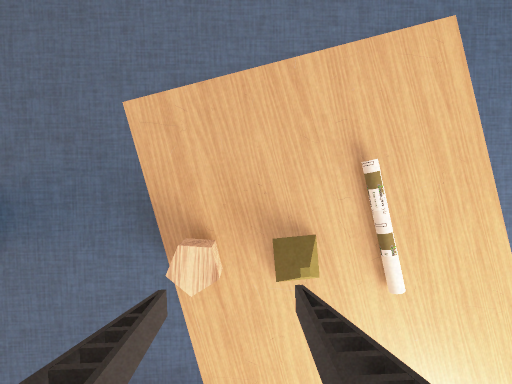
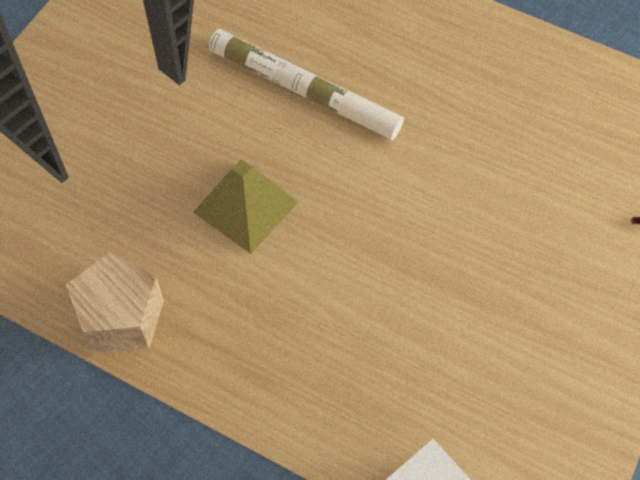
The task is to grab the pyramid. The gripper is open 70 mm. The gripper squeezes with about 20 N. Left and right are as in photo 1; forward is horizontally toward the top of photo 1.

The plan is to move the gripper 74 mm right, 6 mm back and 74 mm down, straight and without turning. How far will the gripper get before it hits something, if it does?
All the way

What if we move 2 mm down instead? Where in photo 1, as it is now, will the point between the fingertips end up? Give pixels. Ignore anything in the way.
(231, 298)

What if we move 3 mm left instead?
(226, 300)

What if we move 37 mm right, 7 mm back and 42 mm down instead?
(287, 283)

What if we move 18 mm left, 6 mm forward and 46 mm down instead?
(209, 265)

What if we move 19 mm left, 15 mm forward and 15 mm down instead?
(200, 264)

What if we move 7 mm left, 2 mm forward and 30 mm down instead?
(224, 277)

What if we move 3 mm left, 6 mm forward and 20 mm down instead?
(228, 277)

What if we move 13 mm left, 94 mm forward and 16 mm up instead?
(202, 121)
